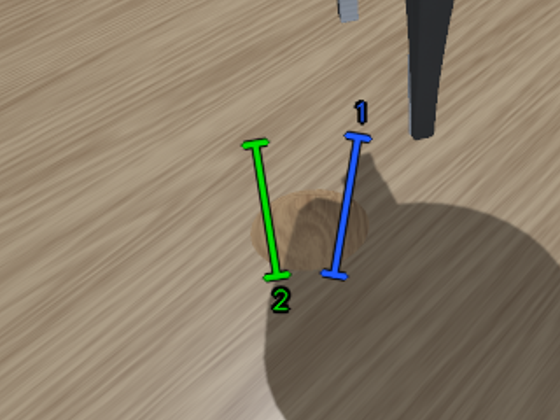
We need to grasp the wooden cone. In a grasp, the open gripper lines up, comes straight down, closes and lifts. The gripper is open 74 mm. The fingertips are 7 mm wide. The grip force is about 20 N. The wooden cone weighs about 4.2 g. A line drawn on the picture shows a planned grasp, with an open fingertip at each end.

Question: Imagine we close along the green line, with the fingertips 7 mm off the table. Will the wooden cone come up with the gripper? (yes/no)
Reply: no
